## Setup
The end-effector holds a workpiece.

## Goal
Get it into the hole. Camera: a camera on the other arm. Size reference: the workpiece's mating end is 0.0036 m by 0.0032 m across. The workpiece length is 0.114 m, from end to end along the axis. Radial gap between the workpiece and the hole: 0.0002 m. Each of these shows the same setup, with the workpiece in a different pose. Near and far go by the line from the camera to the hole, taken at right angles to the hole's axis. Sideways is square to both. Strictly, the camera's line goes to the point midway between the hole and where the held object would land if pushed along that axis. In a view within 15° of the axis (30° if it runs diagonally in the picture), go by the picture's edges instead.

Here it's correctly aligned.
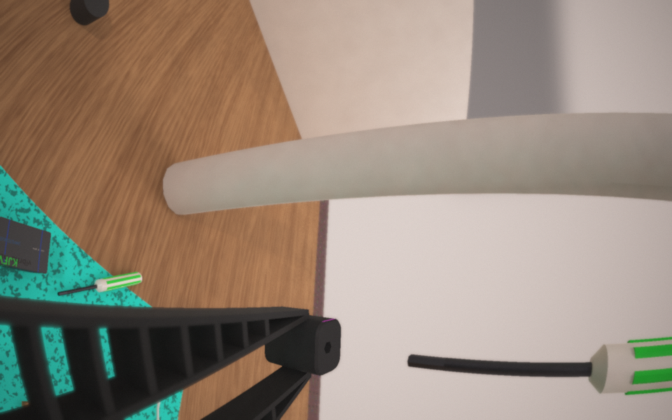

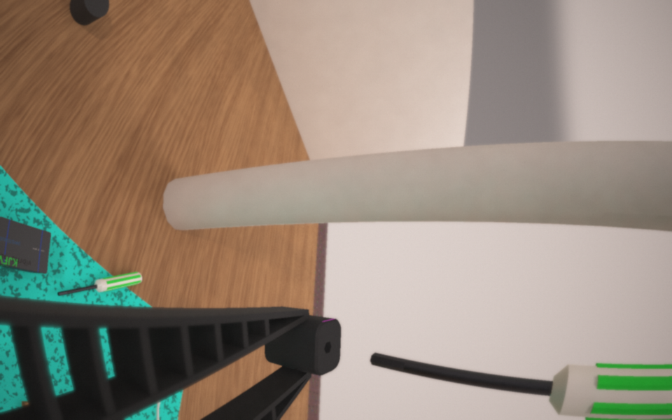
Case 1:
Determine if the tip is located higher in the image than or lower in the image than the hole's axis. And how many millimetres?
Lower, 1 mm
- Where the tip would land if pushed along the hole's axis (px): [324, 349]
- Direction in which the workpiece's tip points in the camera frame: [-0.82, -0.01, 0.57]

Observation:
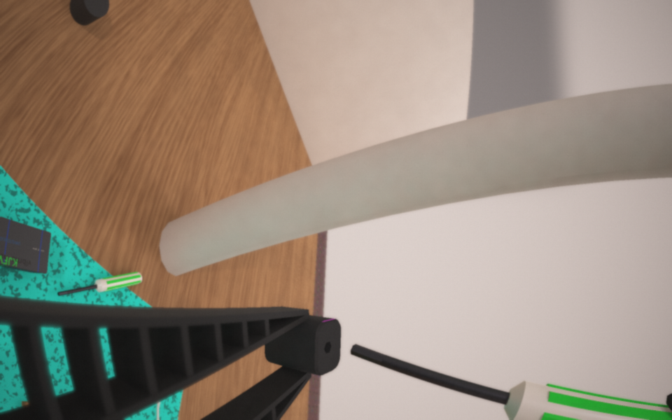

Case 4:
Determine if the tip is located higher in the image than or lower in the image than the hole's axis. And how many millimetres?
Higher, 1 mm
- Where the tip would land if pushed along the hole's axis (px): [333, 345]
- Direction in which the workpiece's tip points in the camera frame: [-0.87, -0.20, 0.46]

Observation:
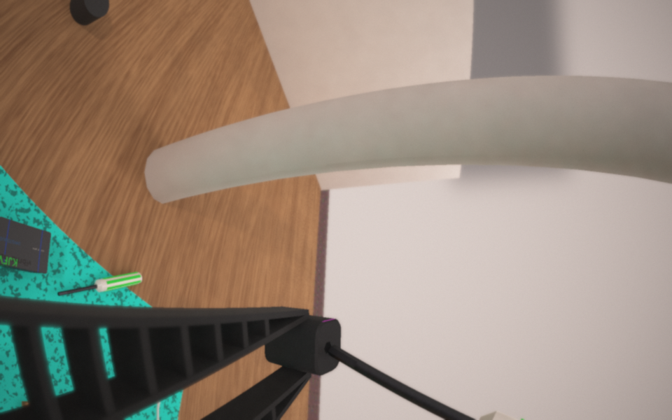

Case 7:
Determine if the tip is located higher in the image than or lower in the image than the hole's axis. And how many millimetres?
0 mm
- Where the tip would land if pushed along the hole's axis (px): [329, 349]
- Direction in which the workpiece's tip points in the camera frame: [-0.77, -0.27, 0.58]
